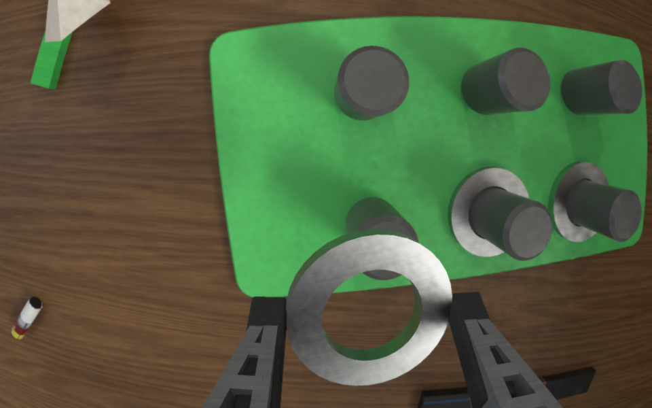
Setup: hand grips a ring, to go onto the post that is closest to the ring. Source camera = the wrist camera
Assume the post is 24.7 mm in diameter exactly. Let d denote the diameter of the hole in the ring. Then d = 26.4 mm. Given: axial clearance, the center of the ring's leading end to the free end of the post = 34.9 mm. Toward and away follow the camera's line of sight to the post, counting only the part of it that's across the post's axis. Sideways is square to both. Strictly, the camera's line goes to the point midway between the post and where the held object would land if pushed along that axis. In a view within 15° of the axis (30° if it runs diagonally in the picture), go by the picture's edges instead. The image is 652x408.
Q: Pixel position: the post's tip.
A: (386, 250)
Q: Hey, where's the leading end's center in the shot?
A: (368, 308)
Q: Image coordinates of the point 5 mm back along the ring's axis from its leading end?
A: (373, 317)
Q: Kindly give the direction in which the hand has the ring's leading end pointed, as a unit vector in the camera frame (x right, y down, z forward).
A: [-0.13, -0.18, 0.98]
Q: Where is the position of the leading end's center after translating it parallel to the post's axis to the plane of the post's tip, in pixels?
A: (356, 263)
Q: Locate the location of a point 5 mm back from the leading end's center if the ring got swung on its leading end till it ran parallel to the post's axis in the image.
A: (370, 317)
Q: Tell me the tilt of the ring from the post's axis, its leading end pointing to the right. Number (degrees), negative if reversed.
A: -6.9
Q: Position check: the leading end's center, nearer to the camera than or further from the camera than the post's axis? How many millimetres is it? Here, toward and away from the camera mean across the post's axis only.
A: 0 mm
